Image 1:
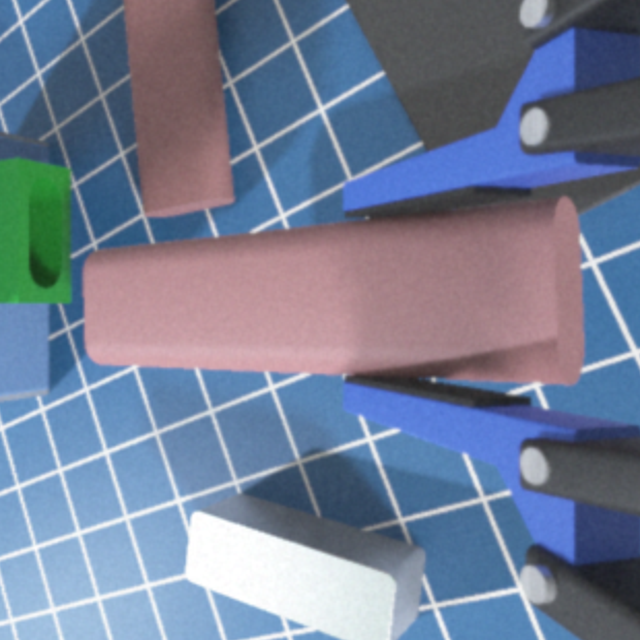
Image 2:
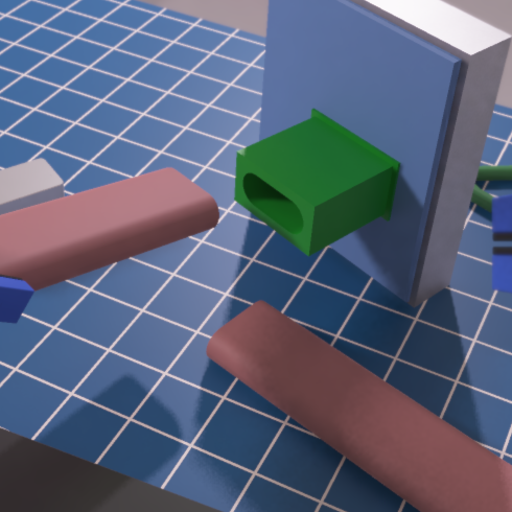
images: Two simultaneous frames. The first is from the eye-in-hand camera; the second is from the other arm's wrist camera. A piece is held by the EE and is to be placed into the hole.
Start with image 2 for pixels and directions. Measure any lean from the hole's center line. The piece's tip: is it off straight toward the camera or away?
Away, by 9°.
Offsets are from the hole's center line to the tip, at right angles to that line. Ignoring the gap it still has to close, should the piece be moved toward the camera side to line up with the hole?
Yes
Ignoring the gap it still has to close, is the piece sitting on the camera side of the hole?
No
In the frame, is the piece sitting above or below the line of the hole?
Above
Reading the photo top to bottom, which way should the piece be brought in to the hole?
Toward the bottom
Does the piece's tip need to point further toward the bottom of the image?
No
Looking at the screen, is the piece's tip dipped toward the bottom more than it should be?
Yes
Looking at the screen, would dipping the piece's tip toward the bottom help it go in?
No
